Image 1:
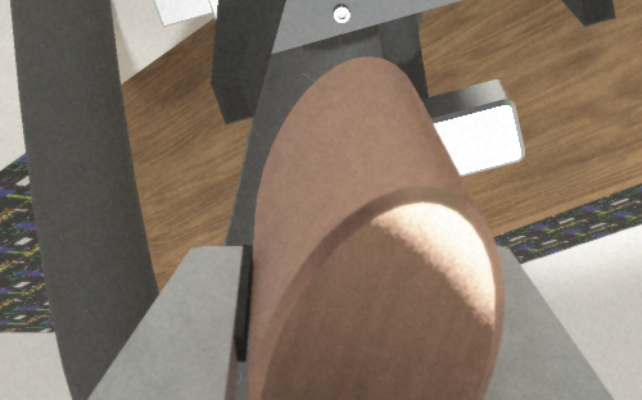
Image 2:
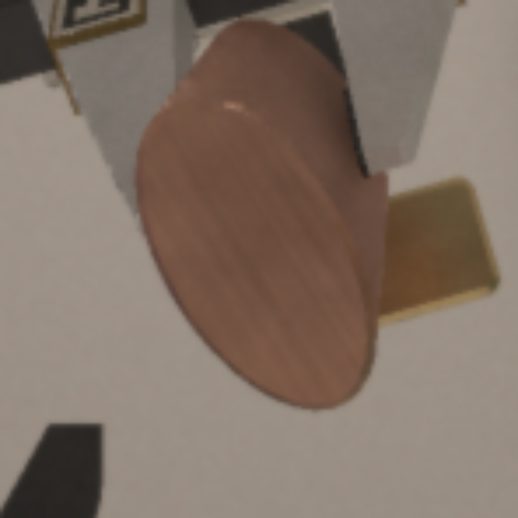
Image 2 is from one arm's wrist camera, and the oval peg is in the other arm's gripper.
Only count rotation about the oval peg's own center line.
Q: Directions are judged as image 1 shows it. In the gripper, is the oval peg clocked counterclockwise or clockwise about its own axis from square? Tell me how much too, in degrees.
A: clockwise, 17°
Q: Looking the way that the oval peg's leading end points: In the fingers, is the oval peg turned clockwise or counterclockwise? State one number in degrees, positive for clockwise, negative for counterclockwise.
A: 17
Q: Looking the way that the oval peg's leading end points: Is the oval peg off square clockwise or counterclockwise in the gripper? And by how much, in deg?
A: clockwise, 17°
